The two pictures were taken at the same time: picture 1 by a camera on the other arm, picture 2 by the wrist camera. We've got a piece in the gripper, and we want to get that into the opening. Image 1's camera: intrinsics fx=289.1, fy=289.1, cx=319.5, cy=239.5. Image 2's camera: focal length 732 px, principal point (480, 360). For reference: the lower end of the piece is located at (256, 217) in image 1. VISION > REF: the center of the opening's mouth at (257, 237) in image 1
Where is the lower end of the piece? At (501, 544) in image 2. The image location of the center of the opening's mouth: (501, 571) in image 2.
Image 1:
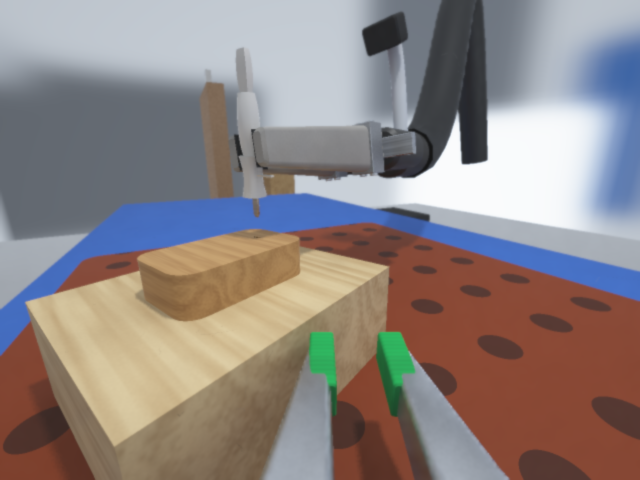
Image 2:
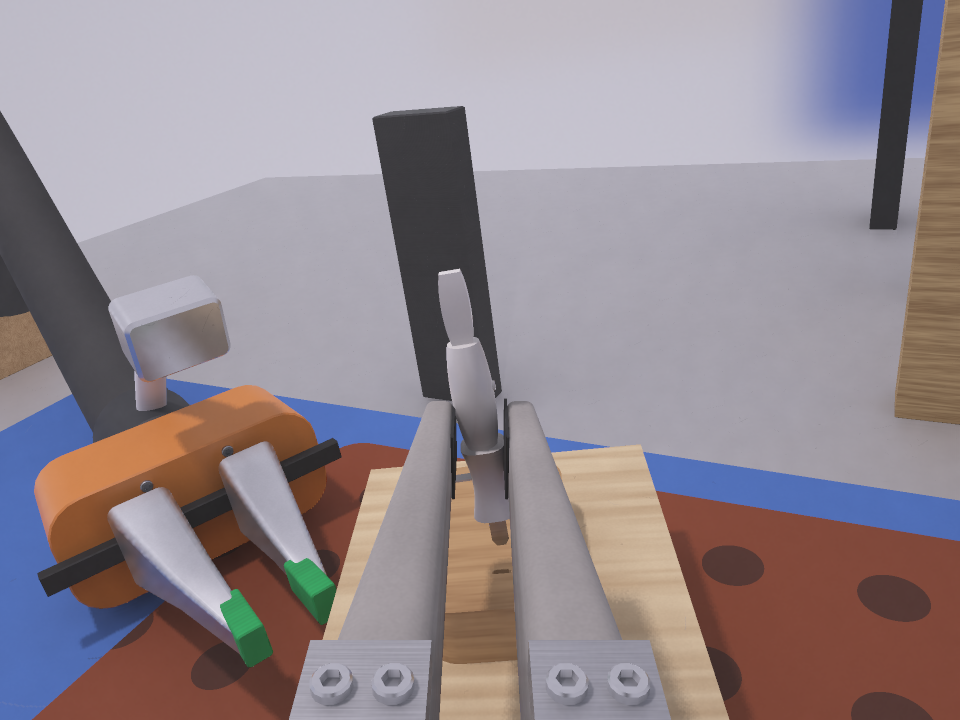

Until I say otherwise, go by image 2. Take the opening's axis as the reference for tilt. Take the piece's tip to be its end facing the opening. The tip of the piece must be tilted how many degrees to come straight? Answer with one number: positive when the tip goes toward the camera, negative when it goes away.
-3°

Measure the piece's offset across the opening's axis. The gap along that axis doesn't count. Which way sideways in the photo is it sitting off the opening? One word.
right

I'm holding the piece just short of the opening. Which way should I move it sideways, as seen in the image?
Left.

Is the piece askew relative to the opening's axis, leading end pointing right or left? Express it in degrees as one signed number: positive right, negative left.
2

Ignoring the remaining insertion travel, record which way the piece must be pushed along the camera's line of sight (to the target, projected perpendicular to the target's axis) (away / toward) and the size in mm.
Away, 1.7 mm

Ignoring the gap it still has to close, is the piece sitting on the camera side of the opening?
Yes
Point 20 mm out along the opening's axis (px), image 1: (254, 199)
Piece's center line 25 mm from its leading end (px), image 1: (252, 168)
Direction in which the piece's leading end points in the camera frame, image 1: [0.01, 0.94, 0.33]
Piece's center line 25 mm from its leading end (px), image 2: (486, 464)
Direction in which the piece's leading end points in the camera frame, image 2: [0.17, 0.91, 0.37]
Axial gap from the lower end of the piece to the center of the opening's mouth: 10.6 mm
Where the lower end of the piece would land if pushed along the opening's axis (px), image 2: (506, 574)
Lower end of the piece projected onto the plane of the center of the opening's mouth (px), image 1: (258, 236)
